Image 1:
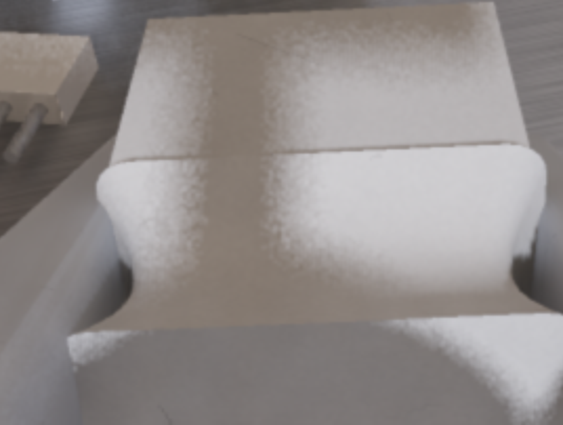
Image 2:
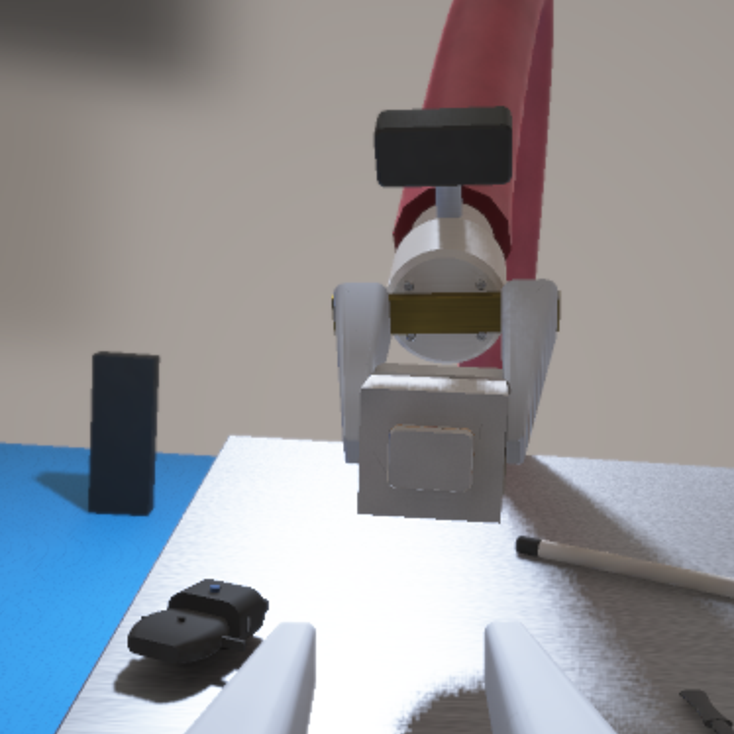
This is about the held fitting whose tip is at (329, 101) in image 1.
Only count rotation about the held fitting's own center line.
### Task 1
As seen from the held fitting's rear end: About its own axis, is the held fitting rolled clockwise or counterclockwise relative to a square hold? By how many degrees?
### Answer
Counterclockwise, 3°
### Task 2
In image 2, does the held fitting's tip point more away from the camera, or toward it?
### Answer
Toward
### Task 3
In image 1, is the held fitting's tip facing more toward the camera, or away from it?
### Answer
Away
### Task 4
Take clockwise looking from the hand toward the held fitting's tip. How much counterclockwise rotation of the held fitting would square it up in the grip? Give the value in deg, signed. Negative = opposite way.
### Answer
-3
